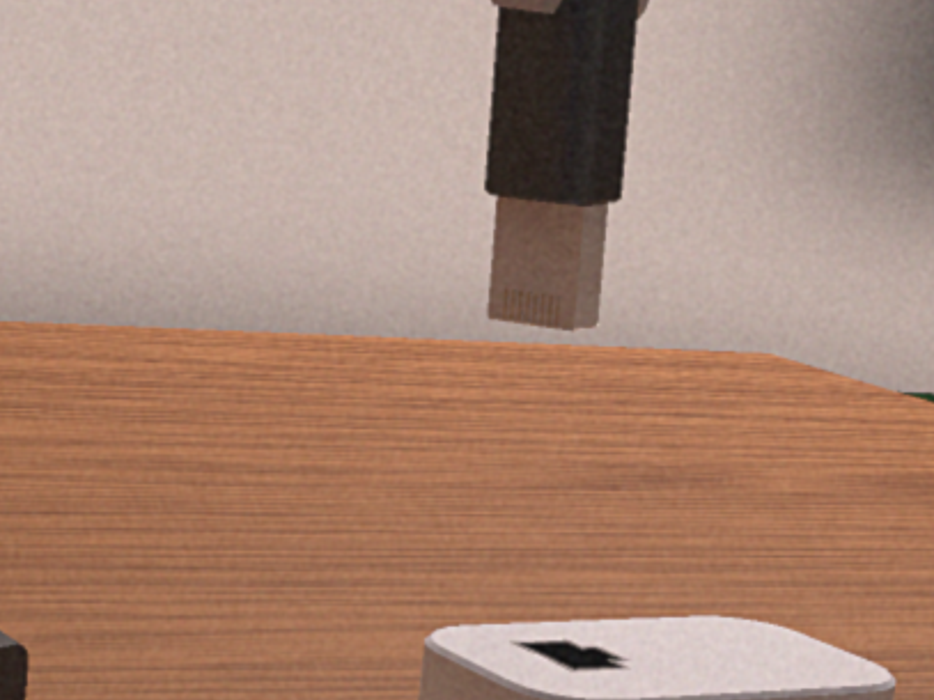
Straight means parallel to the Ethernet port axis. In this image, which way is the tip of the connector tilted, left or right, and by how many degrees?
Right, 2 degrees
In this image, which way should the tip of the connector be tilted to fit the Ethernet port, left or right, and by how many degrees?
Left, 2 degrees
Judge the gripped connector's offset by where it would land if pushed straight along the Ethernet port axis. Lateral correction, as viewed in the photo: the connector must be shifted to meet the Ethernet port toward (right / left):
Right
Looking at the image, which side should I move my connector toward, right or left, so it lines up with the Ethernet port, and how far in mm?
Right, 8.1 mm
